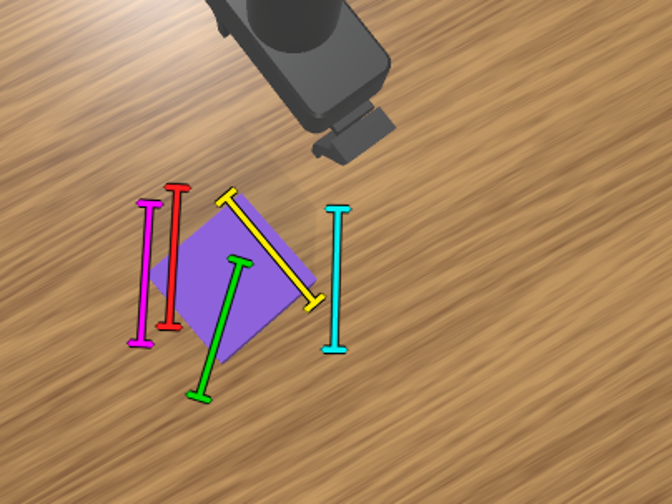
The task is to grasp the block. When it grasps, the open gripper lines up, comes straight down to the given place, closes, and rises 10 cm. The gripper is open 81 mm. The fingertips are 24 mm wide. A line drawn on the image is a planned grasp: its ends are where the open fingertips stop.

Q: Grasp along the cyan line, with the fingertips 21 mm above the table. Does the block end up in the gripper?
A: No.
